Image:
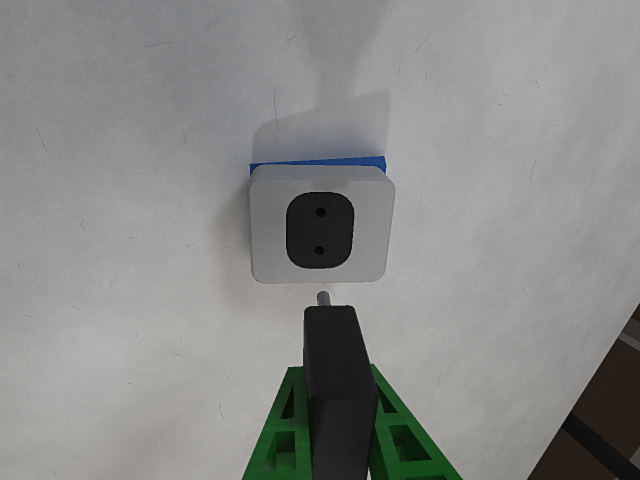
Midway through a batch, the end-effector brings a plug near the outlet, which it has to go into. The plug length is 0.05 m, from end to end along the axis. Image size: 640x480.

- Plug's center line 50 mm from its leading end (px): (340, 452)
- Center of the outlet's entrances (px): (319, 232)
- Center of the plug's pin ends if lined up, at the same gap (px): (330, 285)
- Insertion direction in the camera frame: [-0.09, -0.43, 0.90]

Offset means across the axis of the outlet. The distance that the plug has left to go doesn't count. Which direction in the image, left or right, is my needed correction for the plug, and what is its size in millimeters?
Right, 5.1 mm

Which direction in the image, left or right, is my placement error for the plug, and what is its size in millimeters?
Left, 5.1 mm
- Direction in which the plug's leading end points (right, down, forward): [-0.08, -0.43, 0.90]
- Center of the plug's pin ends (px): (321, 317)

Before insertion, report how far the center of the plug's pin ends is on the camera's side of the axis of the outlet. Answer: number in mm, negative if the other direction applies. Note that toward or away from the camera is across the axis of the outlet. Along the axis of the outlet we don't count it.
-12.8

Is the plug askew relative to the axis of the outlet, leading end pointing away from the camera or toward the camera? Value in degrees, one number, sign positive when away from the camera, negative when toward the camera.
0
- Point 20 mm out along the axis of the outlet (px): (324, 252)

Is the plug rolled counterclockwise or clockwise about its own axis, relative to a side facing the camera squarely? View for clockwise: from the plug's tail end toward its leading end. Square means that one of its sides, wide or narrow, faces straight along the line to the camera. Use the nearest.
Clockwise

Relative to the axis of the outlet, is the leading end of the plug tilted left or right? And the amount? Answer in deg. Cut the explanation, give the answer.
0°
